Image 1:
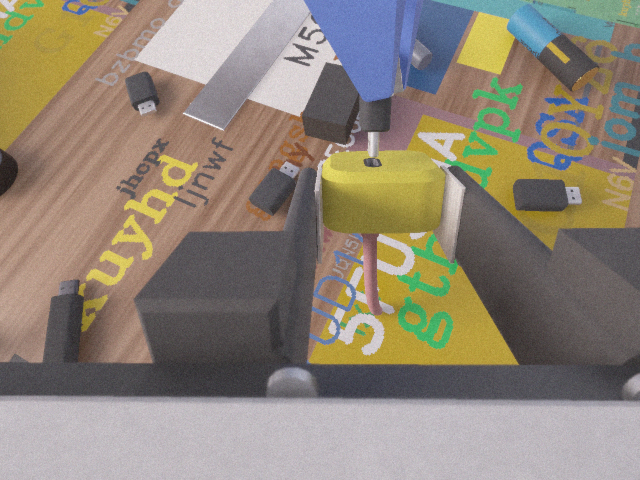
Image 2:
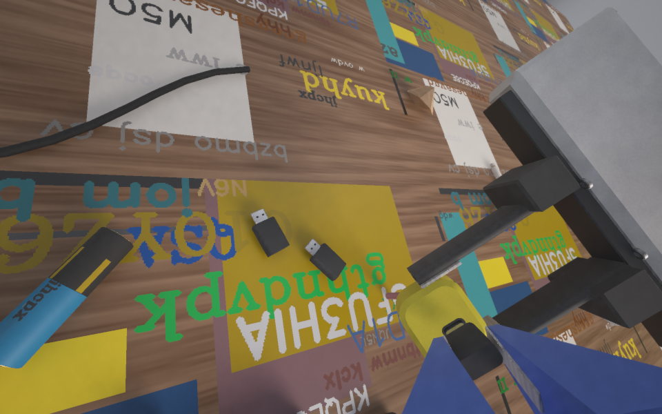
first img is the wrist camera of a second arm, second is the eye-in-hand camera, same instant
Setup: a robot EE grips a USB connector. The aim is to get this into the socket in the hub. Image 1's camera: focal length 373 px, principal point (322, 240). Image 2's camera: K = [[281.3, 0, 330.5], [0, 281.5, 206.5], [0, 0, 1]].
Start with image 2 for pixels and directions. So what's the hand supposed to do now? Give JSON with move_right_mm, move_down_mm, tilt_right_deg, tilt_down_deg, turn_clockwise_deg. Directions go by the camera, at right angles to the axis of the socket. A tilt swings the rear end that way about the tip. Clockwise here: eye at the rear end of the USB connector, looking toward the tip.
{"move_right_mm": 0.2, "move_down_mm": 0.0, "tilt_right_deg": 0, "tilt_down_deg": 0, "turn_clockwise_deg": 0}
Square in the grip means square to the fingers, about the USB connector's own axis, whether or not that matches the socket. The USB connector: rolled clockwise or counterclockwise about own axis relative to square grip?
counterclockwise
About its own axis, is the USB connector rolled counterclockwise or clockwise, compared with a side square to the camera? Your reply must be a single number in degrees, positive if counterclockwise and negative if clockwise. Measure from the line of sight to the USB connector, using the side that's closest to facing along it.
-4
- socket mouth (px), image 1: (372, 162)
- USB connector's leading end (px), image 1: (373, 154)
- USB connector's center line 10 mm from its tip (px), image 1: (374, 116)
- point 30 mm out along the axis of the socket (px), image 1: (376, 40)
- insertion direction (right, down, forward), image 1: [0.02, 0.90, 0.43]
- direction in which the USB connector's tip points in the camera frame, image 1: [0.02, 0.90, 0.43]
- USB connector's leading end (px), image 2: (455, 329)
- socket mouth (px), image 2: (453, 327)
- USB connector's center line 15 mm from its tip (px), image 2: (468, 346)
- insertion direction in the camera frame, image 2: [0.12, 0.02, 0.99]
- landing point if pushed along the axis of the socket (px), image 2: (453, 327)
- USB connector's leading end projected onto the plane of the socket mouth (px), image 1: (372, 162)
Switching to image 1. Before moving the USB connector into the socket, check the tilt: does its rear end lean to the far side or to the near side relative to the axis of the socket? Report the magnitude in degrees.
0 degrees
